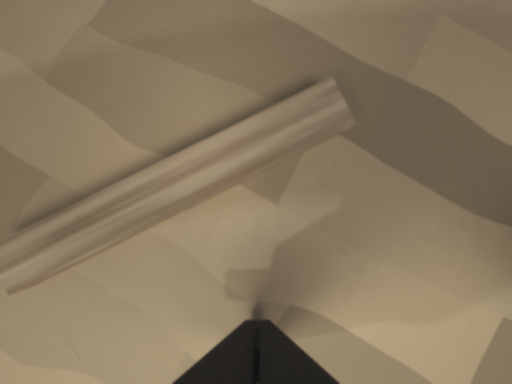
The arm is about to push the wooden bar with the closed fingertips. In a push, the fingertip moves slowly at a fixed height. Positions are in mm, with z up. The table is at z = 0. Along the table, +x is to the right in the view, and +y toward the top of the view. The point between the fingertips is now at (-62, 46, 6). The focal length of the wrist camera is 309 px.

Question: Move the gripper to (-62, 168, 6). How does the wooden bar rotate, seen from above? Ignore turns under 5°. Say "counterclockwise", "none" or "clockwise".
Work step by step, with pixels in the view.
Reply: The push goes from (257, 336) to (256, 84).
In the view, it goes mostly up.
The center of mass is at (175, 186).
The push's line passes right of the center of mass.
Pushing up, right of the center of mass, turns it counterclockwise.
Answer: counterclockwise

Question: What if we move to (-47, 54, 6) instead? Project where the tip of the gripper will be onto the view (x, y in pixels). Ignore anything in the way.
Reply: (287, 319)

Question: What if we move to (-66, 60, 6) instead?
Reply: (247, 306)
